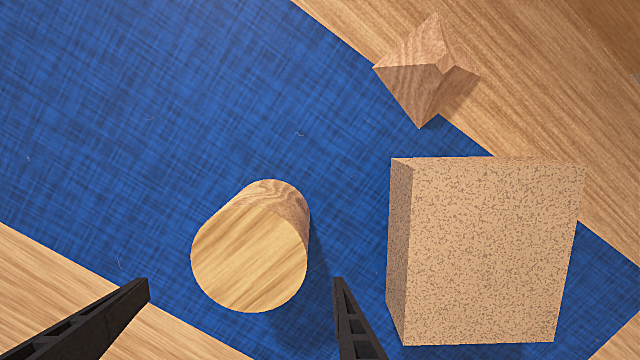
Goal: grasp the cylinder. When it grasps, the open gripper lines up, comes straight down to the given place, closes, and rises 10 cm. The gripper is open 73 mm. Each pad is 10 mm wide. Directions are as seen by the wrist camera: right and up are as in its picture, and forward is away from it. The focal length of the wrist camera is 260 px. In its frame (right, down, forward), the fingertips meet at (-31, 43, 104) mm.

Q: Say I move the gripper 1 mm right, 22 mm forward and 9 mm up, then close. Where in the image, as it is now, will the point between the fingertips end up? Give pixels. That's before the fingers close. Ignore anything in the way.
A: (257, 250)

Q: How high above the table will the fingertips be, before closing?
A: 51 mm

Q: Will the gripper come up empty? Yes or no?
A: No
